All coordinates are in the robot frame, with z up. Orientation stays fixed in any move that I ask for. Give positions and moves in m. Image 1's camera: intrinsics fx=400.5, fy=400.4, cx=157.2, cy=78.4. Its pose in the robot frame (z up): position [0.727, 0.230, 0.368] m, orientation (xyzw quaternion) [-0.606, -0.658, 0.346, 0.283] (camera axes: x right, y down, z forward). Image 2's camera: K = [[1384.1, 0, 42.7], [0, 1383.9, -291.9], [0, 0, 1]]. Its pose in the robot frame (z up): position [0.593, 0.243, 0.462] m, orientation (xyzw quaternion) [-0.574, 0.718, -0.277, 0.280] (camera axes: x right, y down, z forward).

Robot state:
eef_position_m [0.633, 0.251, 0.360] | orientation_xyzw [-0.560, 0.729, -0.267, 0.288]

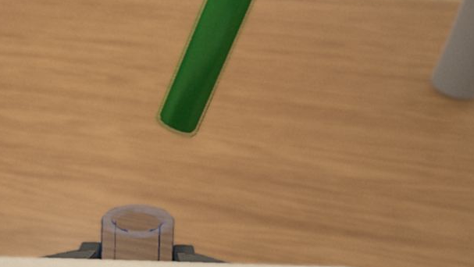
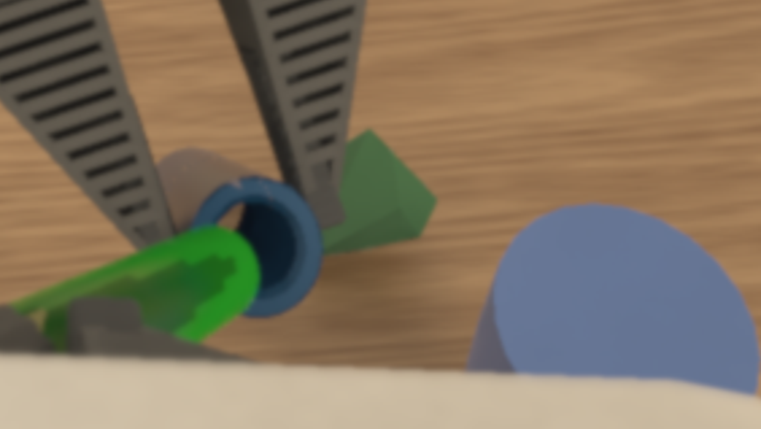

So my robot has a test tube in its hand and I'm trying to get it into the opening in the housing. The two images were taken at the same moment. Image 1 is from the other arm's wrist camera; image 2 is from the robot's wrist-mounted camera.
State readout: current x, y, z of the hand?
[0.633, 0.251, 0.360]

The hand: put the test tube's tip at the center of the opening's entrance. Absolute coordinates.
[0.644, 0.242, 0.340]
